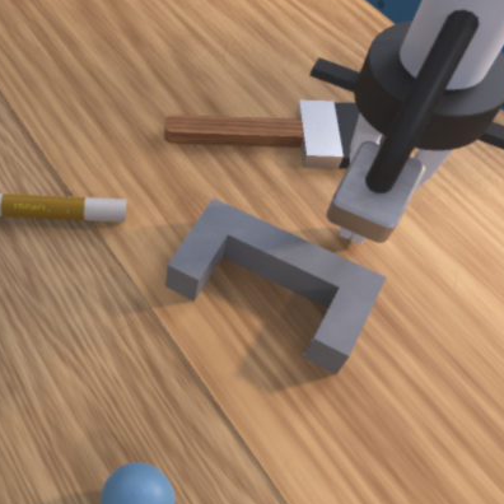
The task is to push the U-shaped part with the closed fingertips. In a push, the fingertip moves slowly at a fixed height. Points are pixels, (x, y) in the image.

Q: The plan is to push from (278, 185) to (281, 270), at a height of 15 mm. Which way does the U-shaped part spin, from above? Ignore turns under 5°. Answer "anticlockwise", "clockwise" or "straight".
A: straight
